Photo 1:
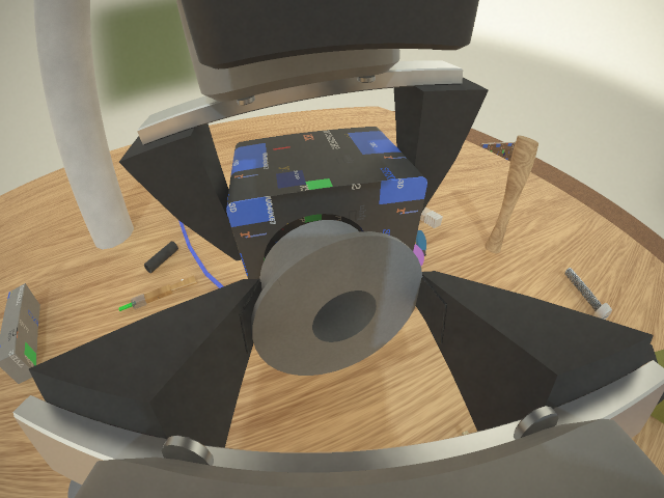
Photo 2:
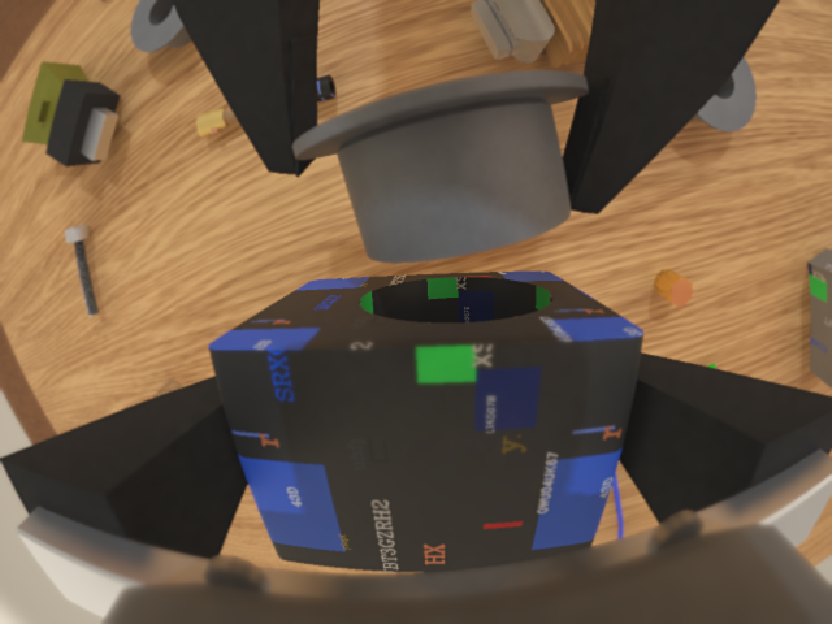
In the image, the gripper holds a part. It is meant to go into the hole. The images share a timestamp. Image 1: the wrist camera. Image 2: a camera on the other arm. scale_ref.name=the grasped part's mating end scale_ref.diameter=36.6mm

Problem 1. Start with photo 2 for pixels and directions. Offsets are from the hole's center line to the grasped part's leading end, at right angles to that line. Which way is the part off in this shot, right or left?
It's off to the right.
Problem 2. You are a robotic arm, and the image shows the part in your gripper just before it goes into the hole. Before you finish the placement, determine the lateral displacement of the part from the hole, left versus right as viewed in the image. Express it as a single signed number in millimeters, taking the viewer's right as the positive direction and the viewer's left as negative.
+2.5 mm
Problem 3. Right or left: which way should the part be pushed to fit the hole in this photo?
It should be pushed to the left.
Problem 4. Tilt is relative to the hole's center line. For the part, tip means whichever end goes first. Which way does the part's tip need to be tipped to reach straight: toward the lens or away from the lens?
Toward the lens, by 9°.
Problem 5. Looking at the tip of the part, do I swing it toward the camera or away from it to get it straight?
Toward
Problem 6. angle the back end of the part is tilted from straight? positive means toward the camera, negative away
+9°
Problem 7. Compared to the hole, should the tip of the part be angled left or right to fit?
Left.
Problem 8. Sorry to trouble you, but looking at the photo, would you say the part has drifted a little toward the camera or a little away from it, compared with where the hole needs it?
toward
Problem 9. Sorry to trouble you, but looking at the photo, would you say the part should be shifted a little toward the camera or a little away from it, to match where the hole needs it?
away
